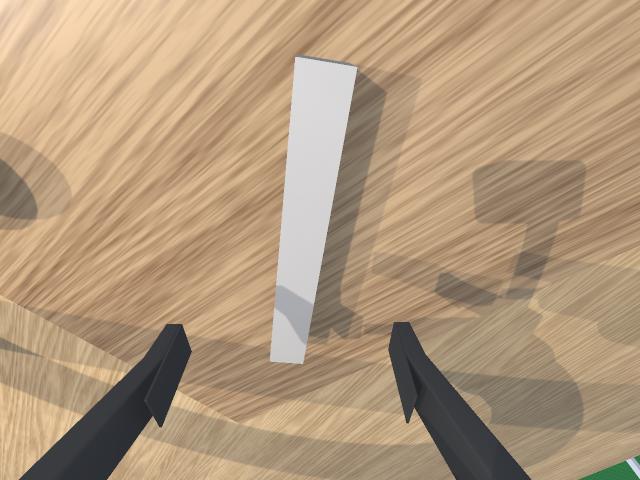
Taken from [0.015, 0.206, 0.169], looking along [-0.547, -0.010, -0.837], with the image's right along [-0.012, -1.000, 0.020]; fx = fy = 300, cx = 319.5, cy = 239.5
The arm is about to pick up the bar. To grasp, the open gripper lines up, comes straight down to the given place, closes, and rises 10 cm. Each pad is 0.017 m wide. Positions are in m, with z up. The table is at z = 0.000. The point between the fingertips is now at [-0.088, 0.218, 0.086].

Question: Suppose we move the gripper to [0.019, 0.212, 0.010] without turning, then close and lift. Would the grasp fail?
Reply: Yes.

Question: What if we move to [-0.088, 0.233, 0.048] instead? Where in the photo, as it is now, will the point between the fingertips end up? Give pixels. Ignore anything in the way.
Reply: [266, 279]

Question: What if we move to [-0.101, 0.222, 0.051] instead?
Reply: [287, 300]

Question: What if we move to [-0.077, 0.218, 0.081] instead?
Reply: [288, 310]

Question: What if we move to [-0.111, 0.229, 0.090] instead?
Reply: [269, 378]
